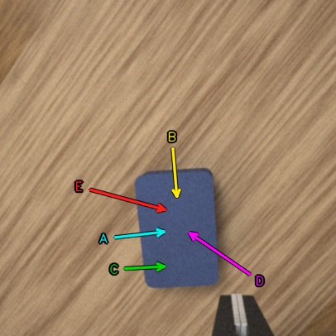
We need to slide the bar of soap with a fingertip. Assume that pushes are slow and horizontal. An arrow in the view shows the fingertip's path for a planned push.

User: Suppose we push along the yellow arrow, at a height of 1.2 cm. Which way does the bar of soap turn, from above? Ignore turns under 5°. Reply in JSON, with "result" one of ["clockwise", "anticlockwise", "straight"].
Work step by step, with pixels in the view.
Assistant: The push goes from (172, 148) to (176, 196).
In the view, it goes mostly down.
The center of mass is at (179, 227).
The push's line passes through the center of mass.
Pushing down, through the center of mass, slides it with almost no turn.
Answer: {"result": "straight"}
